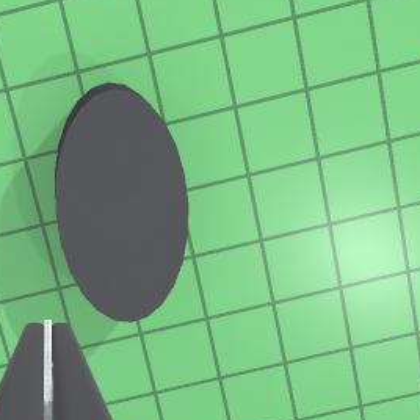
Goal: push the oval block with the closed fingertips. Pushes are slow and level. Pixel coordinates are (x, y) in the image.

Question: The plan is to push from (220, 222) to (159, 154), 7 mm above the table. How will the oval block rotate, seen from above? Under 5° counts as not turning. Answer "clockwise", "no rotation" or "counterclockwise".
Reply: counterclockwise
